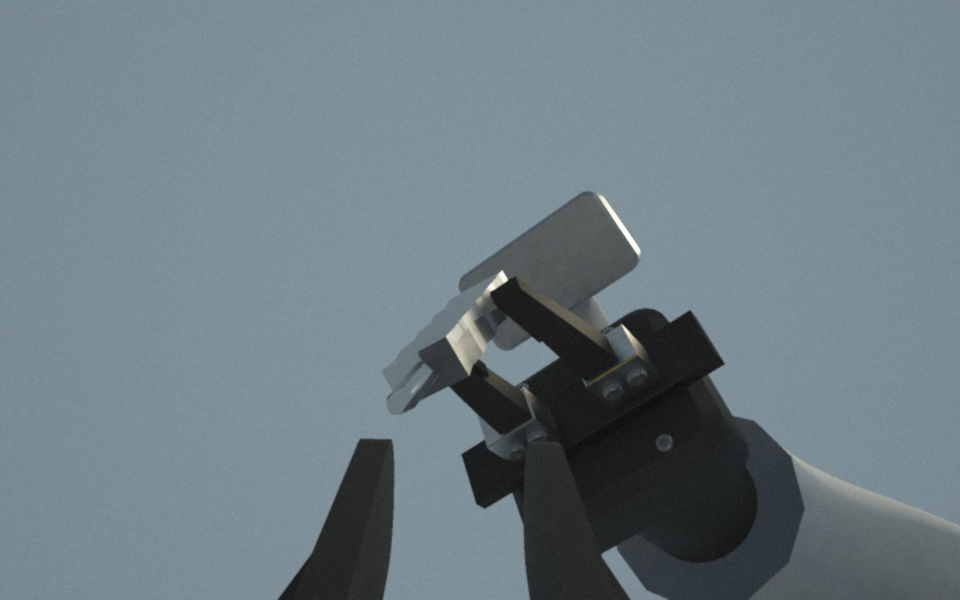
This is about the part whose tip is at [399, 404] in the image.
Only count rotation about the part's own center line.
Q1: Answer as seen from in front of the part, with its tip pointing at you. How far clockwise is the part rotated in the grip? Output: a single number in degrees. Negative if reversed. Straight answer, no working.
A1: 6

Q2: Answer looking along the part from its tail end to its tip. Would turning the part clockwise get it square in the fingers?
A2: yes
